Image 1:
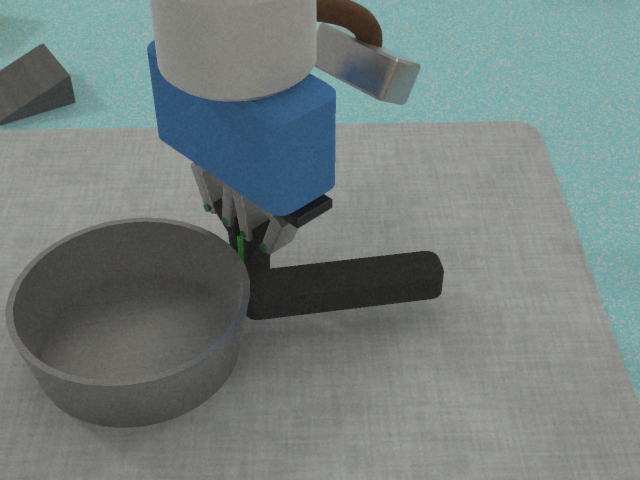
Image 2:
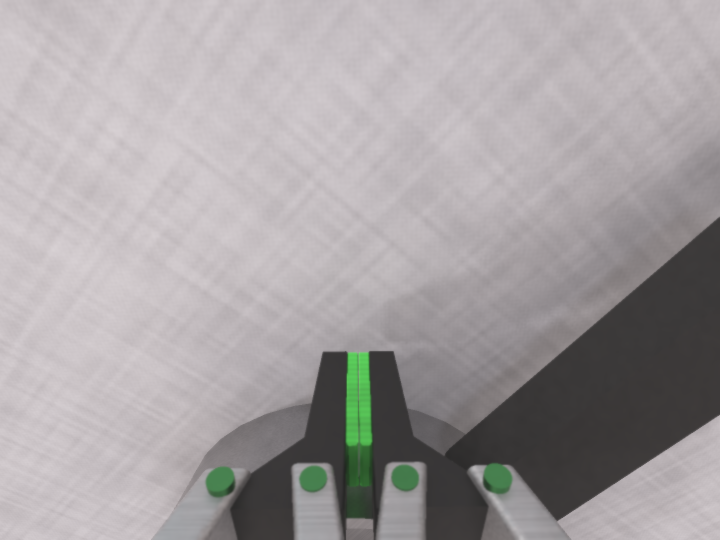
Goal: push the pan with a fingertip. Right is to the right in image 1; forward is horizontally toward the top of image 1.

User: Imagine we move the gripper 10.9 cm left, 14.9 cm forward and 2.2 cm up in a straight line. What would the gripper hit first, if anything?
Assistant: Nothing
